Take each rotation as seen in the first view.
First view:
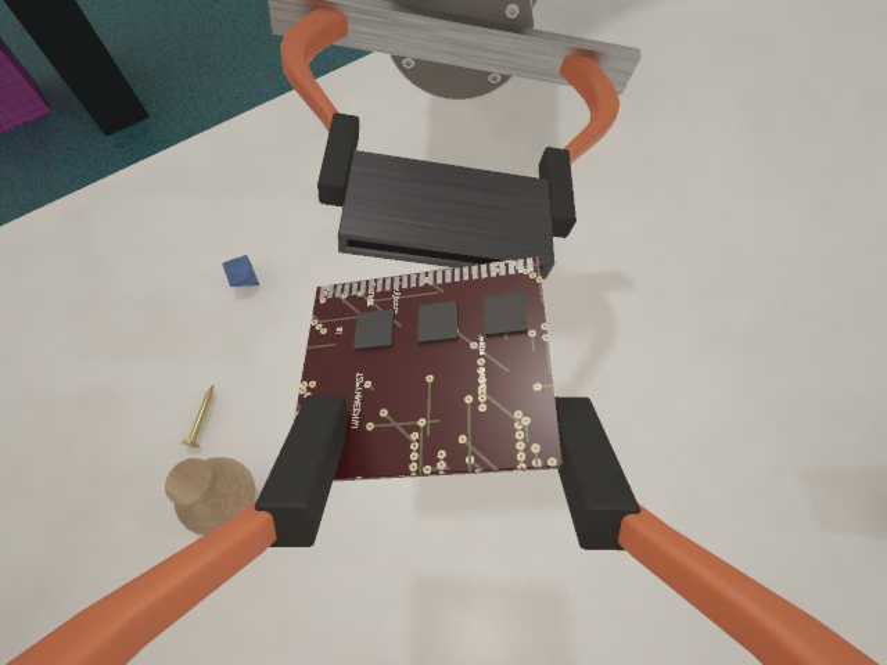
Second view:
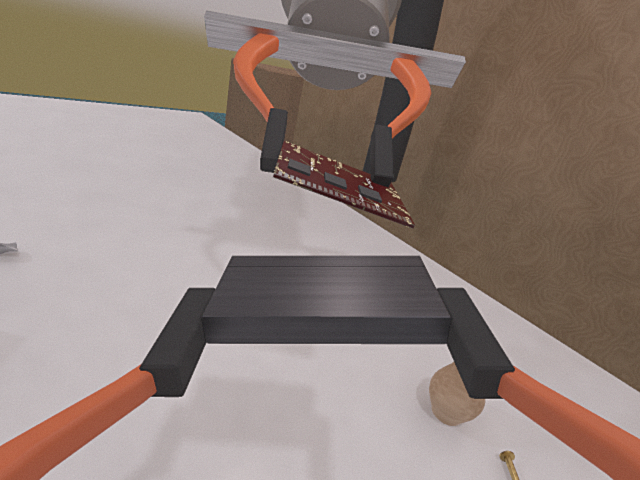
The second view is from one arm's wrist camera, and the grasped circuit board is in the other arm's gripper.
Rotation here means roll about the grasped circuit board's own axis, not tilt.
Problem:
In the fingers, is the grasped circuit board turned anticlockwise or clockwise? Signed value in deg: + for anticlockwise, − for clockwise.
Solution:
13
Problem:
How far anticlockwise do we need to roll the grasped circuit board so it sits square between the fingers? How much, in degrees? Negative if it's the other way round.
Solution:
-13
